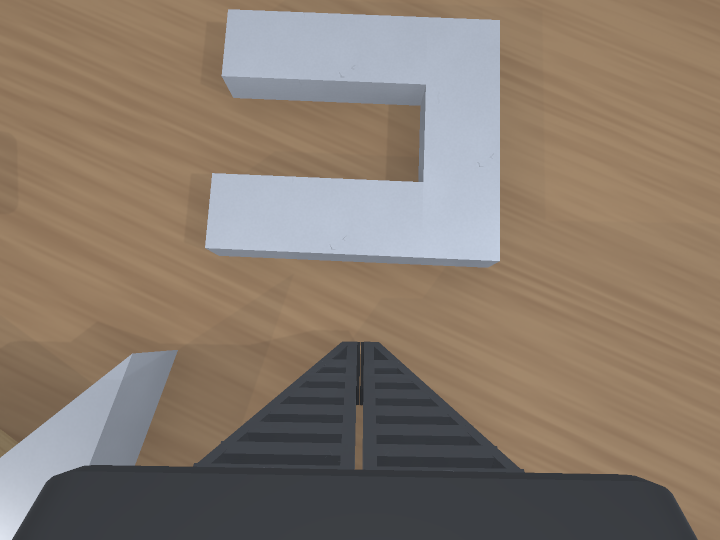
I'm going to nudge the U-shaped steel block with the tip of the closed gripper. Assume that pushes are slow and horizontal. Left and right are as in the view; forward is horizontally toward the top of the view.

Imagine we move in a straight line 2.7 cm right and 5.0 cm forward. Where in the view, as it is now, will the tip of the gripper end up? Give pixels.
(440, 197)

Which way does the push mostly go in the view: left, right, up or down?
up

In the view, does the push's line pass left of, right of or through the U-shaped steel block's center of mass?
Right of it

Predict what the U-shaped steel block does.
It slides, and turns counterclockwise by about 15° (seen from above).
